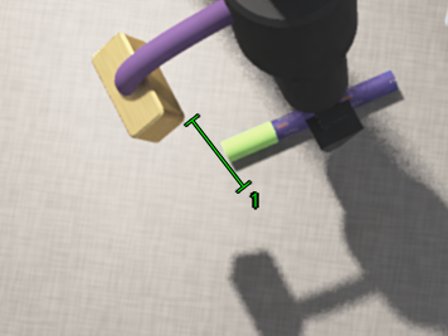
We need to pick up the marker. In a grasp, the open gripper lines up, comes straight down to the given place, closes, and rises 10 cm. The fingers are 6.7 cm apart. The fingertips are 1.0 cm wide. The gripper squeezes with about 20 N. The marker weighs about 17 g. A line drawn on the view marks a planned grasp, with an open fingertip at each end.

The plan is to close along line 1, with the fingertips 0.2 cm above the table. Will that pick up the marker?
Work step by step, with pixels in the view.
Open fingertips: (191, 120) and (243, 186)
Way in: clear.
The fingers overlap it by 1.4 cm from their tips.
They only catch its edge, so the first finger pushes it aside.
Answer: No.
